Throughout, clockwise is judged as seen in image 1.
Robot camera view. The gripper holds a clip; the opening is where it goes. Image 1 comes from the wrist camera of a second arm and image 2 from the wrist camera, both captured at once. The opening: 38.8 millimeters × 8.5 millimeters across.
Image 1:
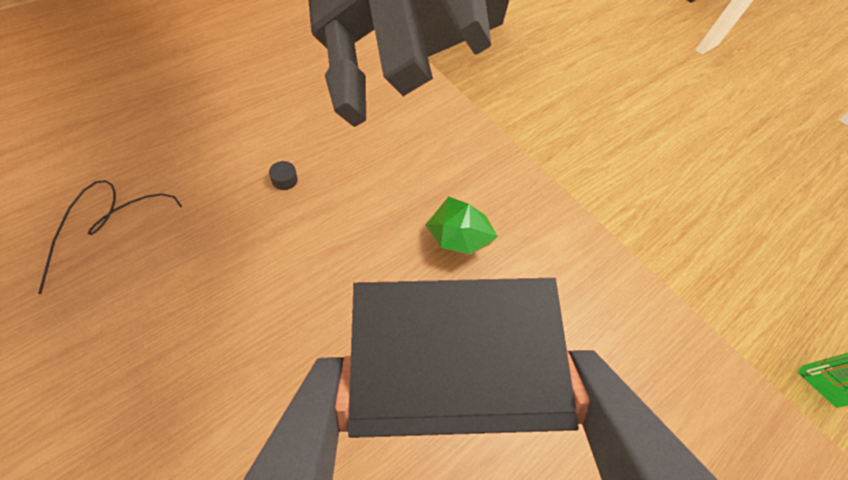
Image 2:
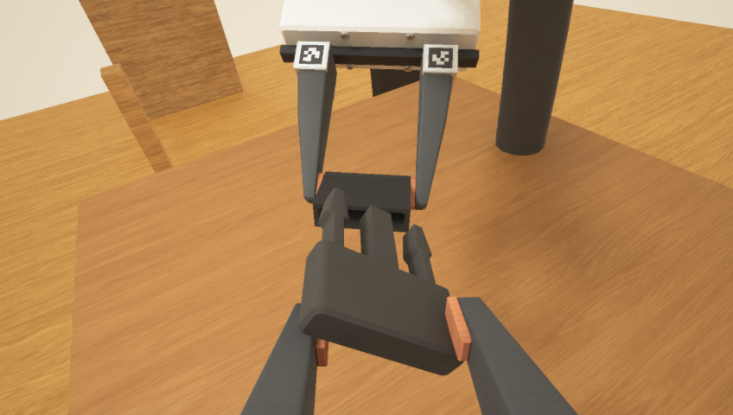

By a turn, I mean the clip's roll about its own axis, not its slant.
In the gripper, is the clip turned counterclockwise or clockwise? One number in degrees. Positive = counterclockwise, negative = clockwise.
+31
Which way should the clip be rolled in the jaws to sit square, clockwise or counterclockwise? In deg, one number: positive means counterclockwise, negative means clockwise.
-31
